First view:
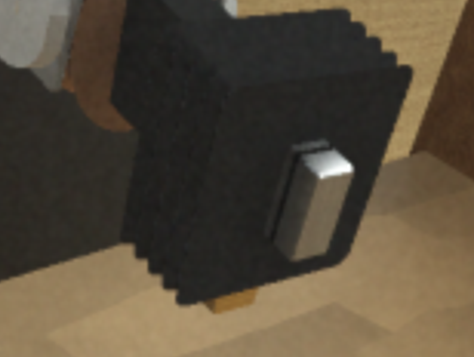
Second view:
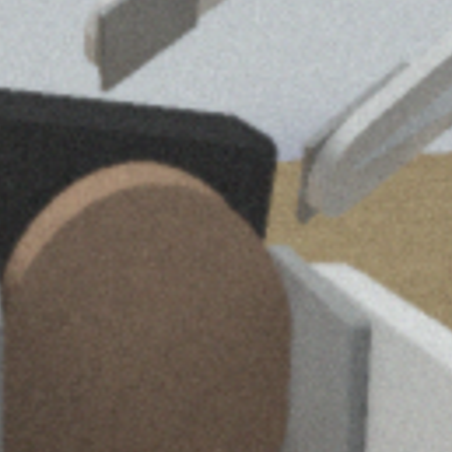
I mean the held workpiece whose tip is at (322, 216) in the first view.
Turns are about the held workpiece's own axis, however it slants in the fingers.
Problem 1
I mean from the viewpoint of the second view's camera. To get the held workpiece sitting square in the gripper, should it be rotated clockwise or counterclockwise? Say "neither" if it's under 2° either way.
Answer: Counterclockwise

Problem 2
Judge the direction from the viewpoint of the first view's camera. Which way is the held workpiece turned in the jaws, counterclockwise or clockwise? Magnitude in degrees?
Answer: Counterclockwise, 6.6°

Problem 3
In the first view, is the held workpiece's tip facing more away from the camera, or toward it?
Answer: Toward
